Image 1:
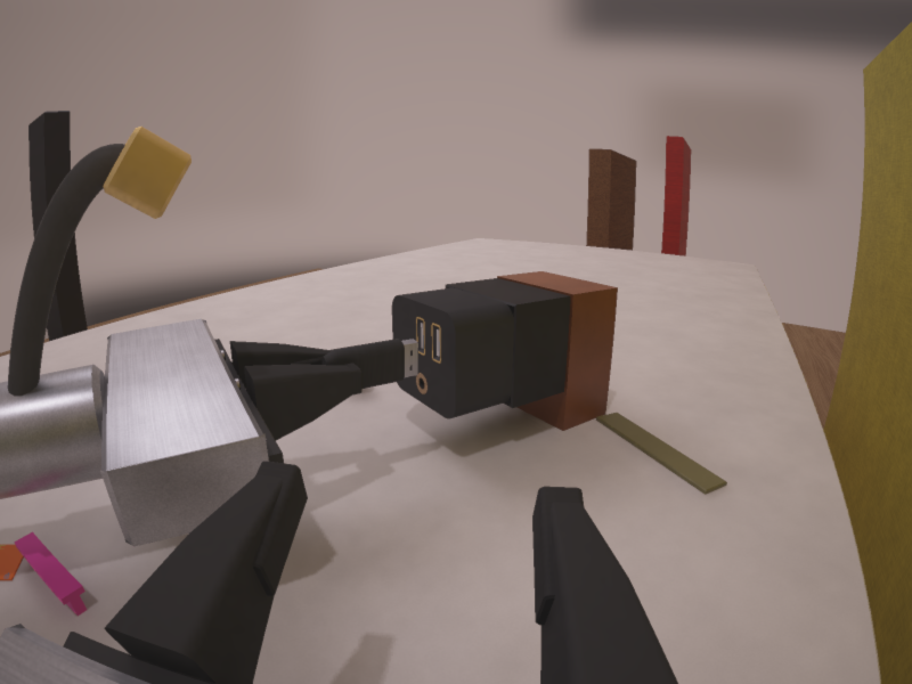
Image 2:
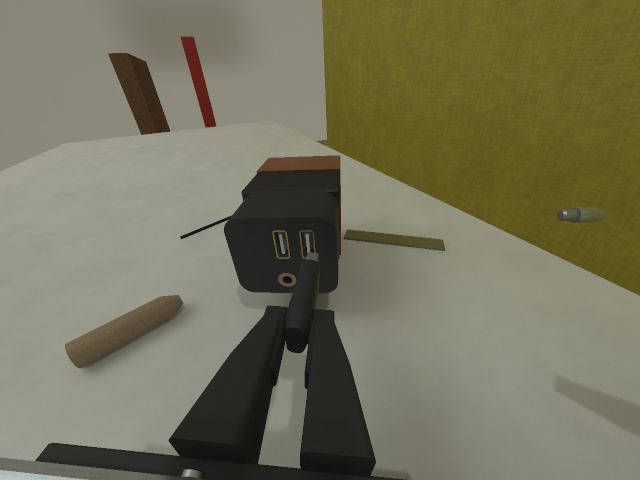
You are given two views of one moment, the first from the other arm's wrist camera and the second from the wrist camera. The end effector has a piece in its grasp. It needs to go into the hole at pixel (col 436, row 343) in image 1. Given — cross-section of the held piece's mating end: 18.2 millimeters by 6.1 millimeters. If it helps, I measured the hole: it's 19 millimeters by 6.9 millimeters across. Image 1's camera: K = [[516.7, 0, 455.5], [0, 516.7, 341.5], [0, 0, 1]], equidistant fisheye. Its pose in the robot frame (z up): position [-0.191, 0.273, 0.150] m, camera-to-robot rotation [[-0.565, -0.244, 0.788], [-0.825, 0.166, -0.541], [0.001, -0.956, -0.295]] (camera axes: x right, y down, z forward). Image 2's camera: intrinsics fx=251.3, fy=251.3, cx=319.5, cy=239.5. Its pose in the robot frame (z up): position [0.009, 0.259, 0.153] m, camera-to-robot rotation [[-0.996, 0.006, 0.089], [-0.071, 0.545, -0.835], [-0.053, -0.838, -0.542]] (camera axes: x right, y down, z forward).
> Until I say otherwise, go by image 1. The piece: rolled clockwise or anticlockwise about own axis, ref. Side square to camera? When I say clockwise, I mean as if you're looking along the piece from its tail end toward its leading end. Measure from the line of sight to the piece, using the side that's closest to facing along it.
clockwise
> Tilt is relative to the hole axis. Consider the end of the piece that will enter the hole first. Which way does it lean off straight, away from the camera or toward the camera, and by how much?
Toward the camera, 3°
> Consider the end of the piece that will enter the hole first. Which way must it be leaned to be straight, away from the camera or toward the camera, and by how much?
Away from the camera, 3°
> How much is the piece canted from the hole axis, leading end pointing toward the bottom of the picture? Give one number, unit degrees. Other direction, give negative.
1
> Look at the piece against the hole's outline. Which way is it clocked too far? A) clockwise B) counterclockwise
A
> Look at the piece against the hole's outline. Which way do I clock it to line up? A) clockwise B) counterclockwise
B
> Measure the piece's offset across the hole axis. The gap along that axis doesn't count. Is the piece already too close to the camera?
Yes
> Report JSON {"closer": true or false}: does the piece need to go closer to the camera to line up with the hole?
{"closer": false}
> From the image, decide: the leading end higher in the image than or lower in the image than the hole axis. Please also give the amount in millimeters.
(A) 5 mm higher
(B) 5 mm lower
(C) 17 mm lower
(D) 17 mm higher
B
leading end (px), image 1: [415, 357]
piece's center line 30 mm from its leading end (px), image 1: [360, 367]
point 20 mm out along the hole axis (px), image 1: [403, 349]
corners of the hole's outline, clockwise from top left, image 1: [432, 324], [439, 327], [440, 361], [433, 358]
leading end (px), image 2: [313, 265]
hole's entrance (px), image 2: [307, 245]
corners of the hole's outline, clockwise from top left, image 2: [300, 231], [312, 231], [314, 257], [303, 257]
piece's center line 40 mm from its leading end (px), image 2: [299, 323]
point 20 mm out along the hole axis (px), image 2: [303, 265]
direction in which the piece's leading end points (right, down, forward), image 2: [0.13, -0.54, 0.83]
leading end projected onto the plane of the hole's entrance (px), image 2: [315, 249]
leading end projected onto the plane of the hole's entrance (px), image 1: [440, 351]
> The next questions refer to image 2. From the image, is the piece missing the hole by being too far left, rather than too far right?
No
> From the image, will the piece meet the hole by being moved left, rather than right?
Yes
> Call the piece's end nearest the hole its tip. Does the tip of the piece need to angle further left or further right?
Further left
